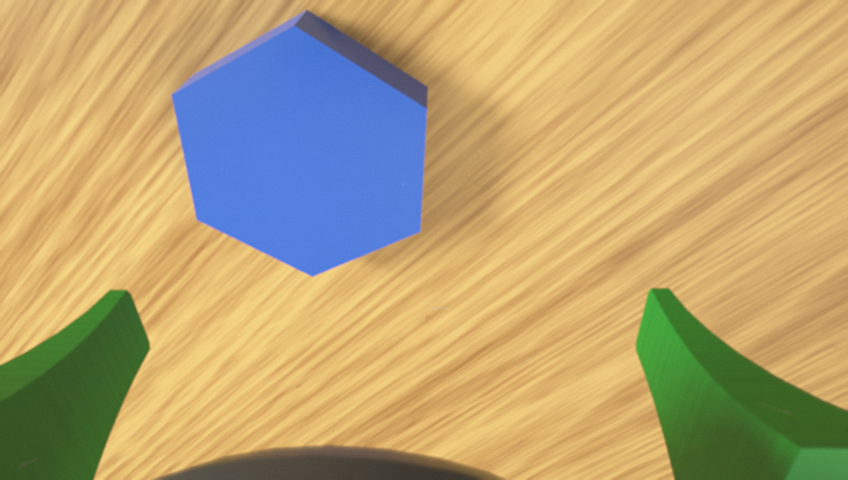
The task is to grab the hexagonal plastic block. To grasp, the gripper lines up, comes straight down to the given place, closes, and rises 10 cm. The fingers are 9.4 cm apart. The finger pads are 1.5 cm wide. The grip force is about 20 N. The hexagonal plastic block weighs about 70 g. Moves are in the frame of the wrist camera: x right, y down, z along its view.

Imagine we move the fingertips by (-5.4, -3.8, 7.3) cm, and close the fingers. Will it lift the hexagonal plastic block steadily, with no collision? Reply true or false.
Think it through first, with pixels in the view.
Open fingertips: (82, 165) and (378, 162)
Their height above the table: 0.9 cm
Way in: a finger hits the hexagonal plastic block at (385, 193).
Answer: false

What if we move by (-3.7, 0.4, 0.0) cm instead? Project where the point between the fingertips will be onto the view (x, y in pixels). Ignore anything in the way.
(191, 339)

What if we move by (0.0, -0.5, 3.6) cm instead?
(398, 278)

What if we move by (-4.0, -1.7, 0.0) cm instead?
(175, 227)

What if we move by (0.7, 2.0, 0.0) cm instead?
(424, 423)
